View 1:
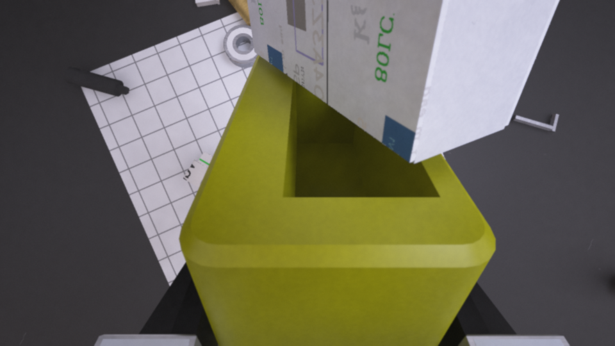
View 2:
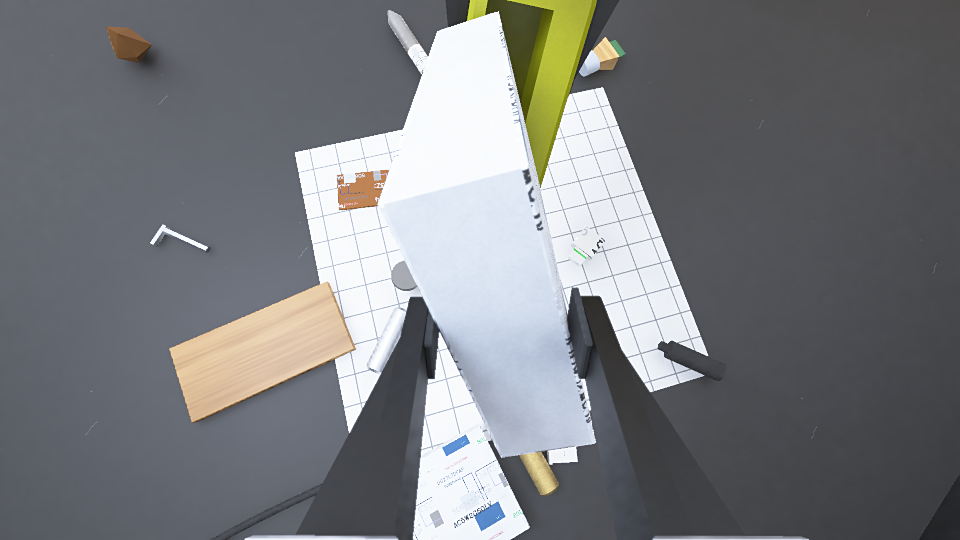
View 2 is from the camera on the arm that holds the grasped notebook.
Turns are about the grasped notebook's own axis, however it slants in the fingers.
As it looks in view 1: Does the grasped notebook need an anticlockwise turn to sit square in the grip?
no

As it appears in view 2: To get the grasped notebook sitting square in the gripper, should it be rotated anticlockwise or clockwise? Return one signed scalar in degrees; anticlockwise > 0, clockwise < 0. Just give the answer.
-16

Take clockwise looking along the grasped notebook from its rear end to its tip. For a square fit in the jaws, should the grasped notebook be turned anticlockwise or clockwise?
clockwise

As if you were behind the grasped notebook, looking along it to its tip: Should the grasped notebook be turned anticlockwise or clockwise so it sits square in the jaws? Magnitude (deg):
clockwise, 16°
